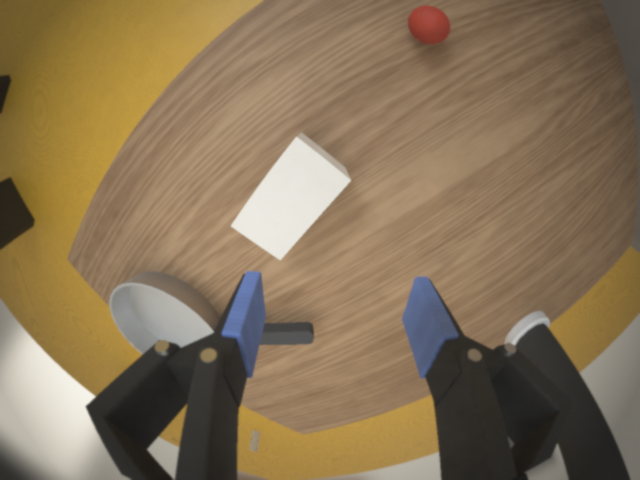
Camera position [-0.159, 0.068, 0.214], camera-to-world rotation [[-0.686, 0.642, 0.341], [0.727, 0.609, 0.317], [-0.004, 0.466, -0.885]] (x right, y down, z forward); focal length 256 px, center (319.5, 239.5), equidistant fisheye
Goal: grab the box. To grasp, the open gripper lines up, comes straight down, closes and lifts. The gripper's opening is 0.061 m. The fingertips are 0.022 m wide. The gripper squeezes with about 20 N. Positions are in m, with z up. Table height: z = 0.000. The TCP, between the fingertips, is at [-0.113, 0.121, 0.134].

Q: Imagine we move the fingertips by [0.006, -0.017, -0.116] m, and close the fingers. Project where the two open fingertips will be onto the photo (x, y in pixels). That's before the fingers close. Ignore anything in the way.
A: [271, 193] and [346, 196]

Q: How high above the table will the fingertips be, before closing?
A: 0.018 m

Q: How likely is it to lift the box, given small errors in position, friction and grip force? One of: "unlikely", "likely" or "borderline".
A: unlikely

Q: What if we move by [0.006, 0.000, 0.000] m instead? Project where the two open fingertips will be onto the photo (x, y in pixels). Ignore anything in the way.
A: [255, 303] and [396, 307]

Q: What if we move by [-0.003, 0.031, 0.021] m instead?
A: [322, 365] and [458, 357]

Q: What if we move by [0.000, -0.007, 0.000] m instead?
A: [250, 286] and [398, 291]

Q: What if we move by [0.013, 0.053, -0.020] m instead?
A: [331, 334] and [428, 331]

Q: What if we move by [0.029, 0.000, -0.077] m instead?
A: [260, 248] and [345, 251]

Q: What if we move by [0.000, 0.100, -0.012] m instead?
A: [397, 362] and [475, 353]

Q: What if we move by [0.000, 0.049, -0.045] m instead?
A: [340, 291] and [429, 291]

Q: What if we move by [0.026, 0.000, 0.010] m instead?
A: [227, 339] and [364, 347]
